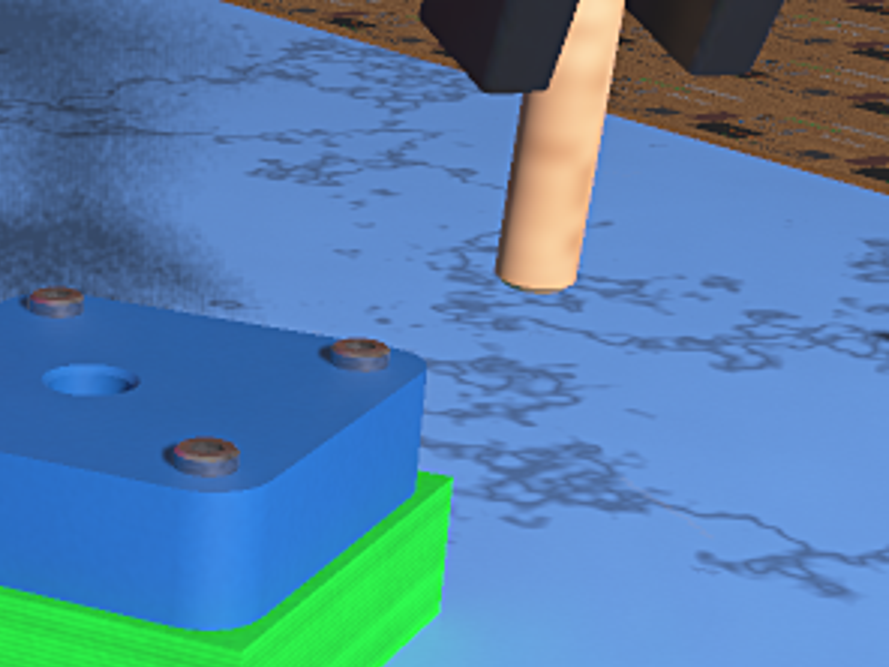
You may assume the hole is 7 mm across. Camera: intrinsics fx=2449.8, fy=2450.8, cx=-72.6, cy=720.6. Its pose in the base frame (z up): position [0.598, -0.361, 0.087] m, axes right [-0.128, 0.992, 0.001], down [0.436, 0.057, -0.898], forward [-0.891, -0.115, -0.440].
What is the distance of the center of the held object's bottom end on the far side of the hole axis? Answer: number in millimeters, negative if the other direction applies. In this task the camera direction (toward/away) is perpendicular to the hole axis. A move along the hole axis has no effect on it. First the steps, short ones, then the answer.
Tip at (533,282), hole at (90,379)
Gap along the axis ≈ 6.7 mm
Pushed straight in, it lands at (524,360)
Its miss has a component of 41.0 px away from the camera
Scale that way ≈ 3.69 px/mm
Offset = 41.0 / 3.69 = 11.1 mm
So: 11.1
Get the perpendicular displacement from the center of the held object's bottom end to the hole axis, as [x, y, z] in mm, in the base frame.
[9.9, -36.0, 0.0]
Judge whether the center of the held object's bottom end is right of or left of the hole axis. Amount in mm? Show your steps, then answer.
Tip at (533,282), hole at (90,379)
Gap along the axis ≈ 6.7 mm
Pushed straight in, it lands at (524,360)
Its miss has a component of 431.7 px right
Scale that way ≈ 12.12 px/mm
Offset = 431.7 / 12.12 = 35.6 mm
So: right, 35.6 mm
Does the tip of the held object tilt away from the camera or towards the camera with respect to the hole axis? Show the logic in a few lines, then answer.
If it were straight, the held object would be seen about 75° from end-on
It's seen about 71° from end-on
Its upper end leans 75 - 71 = 4° towards the camera, so its tip points away from the camera
So: away
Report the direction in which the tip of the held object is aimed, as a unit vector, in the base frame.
[-0.08, -0.04, -1.00]
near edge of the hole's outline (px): (86,393)
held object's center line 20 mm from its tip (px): (574,41)
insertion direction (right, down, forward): [0.00, 0.90, 0.44]
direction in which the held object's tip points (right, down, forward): [-0.03, 0.86, 0.51]
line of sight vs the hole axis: 72°
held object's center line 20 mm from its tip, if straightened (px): (561,37)
